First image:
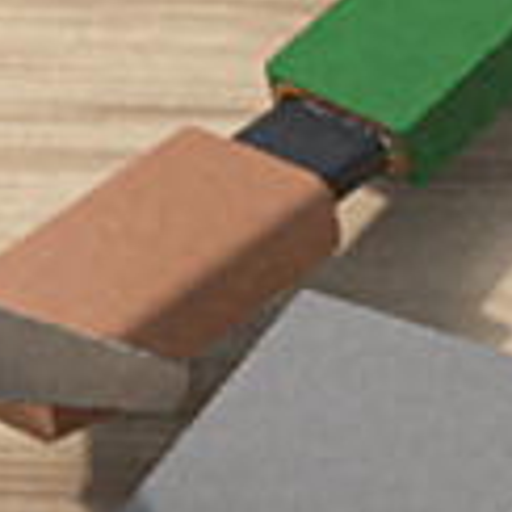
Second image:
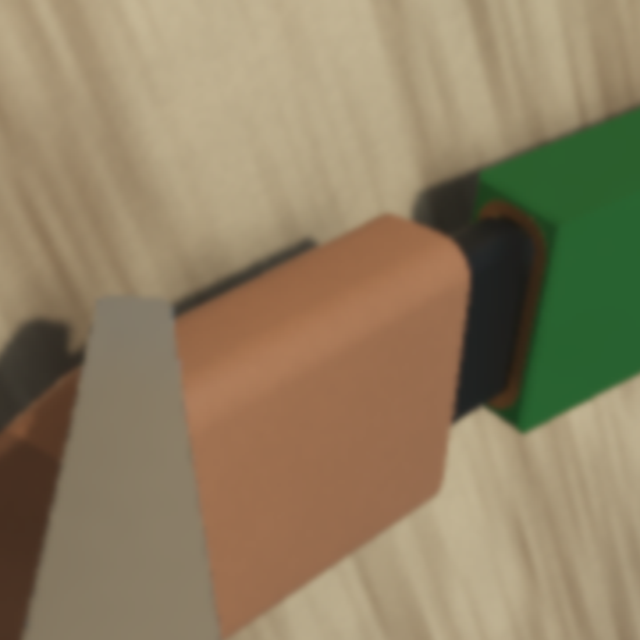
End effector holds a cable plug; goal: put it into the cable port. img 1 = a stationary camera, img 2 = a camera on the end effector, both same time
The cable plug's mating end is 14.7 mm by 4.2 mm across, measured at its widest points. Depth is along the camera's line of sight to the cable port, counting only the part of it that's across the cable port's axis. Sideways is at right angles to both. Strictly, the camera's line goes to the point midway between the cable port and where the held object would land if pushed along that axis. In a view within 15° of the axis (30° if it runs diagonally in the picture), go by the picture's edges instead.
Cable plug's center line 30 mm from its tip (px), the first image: (117, 288)

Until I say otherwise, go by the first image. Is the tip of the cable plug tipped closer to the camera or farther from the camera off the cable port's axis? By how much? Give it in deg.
Farther, 4 degrees

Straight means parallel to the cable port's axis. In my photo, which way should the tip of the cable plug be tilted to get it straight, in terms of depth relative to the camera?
Toward the camera

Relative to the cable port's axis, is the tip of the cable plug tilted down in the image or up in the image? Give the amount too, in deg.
Down, 6 degrees

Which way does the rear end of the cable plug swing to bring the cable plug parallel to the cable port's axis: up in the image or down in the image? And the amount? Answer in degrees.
Down, 6 degrees
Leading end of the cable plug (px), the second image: (492, 306)
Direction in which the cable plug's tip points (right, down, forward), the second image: [0.68, -0.25, 0.69]
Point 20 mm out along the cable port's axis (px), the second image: (303, 395)
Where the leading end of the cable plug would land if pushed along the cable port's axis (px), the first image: (339, 129)
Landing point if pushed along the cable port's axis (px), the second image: (496, 304)
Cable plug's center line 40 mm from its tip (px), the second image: (118, 529)
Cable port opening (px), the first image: (339, 128)
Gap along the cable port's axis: 1 mm
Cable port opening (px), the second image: (498, 306)

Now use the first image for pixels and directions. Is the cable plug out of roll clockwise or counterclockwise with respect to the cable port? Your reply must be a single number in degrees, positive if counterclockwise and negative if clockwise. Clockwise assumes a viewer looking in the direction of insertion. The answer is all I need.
4

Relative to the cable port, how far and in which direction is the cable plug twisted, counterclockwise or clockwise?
It's twisted 4° counterclockwise.
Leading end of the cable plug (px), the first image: (336, 132)
